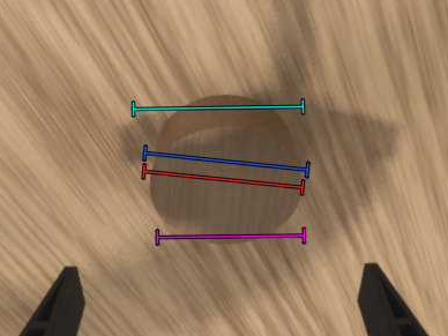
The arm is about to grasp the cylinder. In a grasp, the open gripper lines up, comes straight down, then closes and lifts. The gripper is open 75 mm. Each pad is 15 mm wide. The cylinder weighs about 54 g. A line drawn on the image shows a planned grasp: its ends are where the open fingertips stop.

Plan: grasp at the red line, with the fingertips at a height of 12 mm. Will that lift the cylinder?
Yes.
